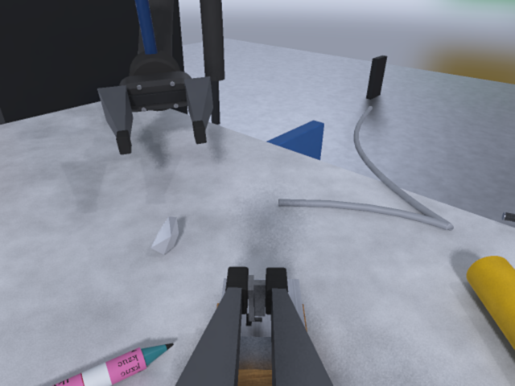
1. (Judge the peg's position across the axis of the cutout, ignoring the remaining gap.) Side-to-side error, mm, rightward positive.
1.5 mm
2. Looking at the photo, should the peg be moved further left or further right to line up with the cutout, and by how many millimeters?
Further left, 1.5 mm
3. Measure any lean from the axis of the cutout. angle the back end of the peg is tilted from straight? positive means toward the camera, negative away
+13°
